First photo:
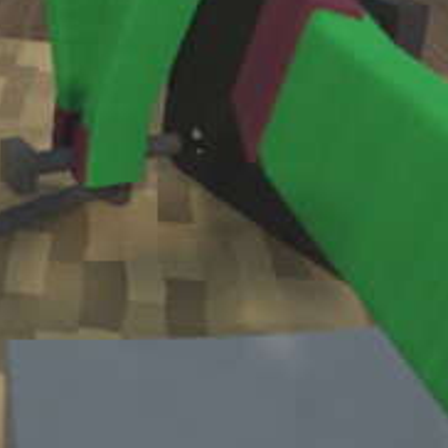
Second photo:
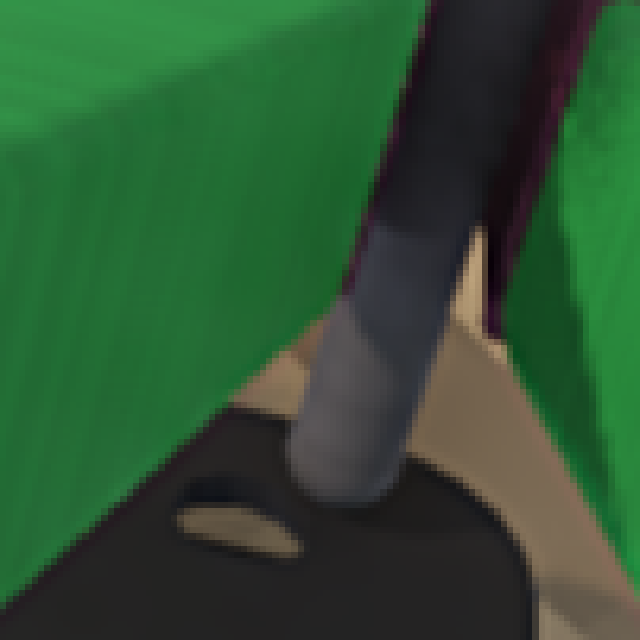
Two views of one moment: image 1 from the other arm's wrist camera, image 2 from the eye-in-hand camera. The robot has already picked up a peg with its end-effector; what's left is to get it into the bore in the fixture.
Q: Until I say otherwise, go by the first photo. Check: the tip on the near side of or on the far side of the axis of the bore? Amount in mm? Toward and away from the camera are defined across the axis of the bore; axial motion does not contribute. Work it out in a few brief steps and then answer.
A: The first photo: tip at [181, 142], bore at [194, 141]
The second photo: tip at [330, 496], bore at [244, 515]
Let g be the gap along the axis, d the offset away from the first photo's camera, and s the offset downward in the first photo
s ≈ -0.3 mm
In the first photo it looks 4.7 mm out along the axis: 0.83 g + 0.56 d = 4.7
In the second photo it looks 5.3 mm across the axis (right is positive): 0.88 d - 0.48 s = 5.3
Solving: g = 1.7 mm, d = 5.9 mm
=> 5.9 mm to the far side
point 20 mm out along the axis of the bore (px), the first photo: [146, 148]
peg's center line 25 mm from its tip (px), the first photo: [120, 151]
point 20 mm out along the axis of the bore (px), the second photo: [320, 259]
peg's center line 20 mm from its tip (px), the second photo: [412, 243]
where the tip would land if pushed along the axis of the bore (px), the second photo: [324, 515]
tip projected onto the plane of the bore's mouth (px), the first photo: [185, 141]
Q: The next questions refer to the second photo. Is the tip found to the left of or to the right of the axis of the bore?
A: right
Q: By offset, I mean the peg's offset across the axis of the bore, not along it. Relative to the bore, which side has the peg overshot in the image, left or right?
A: Right
